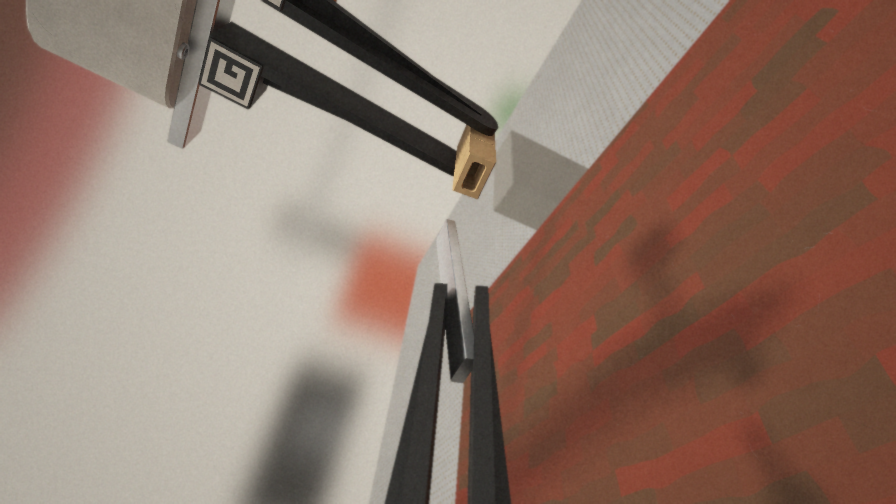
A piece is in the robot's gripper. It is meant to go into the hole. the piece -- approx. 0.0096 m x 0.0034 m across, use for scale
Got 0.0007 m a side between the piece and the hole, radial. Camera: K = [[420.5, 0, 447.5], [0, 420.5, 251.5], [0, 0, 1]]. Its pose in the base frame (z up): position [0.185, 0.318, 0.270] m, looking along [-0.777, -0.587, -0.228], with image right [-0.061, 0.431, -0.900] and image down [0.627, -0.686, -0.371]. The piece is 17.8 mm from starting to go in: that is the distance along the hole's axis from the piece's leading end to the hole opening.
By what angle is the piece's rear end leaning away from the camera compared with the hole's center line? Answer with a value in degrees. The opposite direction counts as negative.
1
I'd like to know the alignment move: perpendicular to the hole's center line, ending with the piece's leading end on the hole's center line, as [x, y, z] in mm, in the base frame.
[0.0, 13.5, -3.1]
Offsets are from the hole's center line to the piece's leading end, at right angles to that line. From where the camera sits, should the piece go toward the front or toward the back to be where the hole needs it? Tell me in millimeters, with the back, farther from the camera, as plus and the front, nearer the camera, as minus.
-11.2 mm
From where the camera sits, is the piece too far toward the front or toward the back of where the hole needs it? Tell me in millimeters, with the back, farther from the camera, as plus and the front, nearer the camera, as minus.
+11.2 mm
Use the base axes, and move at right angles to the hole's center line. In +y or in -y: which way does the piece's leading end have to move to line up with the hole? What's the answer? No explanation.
+y
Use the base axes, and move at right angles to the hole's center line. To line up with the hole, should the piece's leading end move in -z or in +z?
-z
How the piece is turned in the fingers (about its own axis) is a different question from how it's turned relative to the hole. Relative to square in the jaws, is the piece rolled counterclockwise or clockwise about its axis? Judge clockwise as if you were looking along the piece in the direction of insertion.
Clockwise
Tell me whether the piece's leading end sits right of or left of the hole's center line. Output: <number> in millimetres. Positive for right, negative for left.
-8.0
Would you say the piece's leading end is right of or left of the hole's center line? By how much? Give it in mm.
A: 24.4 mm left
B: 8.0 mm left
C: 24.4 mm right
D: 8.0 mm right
B
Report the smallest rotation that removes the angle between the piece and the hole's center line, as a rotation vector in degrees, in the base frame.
[0, -8, -3]
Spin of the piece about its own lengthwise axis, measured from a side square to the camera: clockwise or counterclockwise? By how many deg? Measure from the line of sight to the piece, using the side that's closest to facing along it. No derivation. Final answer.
27° clockwise
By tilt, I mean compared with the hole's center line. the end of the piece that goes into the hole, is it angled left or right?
left
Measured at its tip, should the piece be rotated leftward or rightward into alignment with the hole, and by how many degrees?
Rightward, 9°
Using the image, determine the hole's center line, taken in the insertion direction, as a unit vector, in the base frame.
[-1.00, 0.00, 0.00]
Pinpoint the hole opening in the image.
[473, 177]
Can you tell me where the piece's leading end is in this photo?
[445, 231]
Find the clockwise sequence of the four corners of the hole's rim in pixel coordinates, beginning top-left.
[473, 161], [486, 166], [473, 192], [461, 187]
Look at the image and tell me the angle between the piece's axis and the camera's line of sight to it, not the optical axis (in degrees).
37
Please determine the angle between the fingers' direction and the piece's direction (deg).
9
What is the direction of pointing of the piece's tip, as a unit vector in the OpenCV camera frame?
[-0.08, -0.64, 0.77]
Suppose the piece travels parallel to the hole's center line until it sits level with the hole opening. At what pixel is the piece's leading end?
[449, 202]
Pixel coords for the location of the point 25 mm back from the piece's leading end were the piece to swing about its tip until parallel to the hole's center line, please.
[439, 282]
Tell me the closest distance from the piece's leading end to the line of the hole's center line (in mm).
13.8
